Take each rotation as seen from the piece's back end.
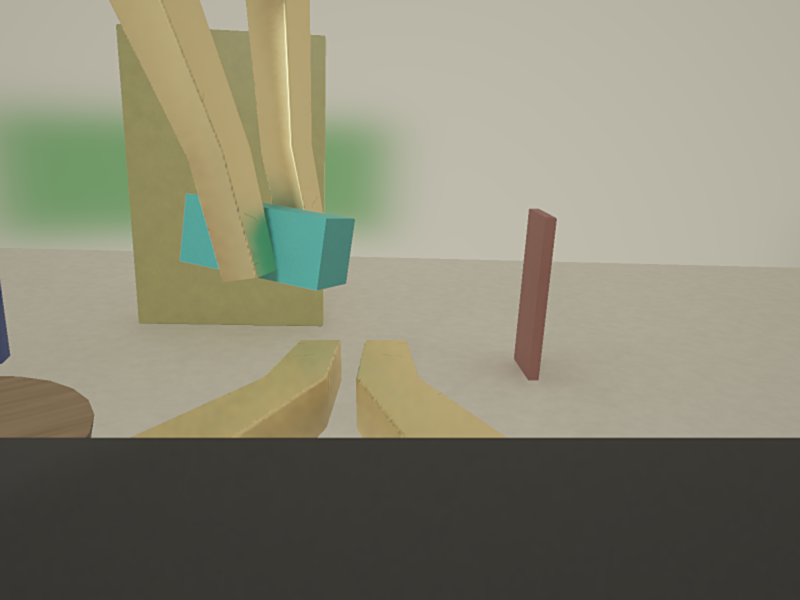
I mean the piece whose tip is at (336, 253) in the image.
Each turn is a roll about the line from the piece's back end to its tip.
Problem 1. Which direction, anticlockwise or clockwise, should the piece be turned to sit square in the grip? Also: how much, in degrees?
8 deg clockwise
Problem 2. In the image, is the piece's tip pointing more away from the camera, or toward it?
Toward
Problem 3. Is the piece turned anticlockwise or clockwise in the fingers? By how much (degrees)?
8 deg anticlockwise
